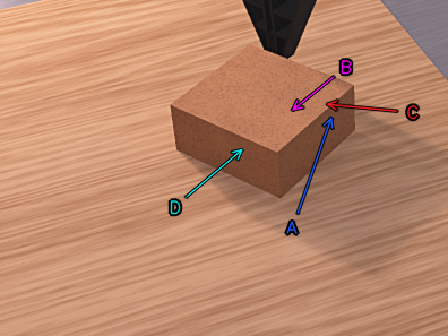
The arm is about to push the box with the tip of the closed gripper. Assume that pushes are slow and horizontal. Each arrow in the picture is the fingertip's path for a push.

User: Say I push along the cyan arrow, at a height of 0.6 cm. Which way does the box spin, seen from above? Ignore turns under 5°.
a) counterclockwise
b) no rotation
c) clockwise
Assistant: b
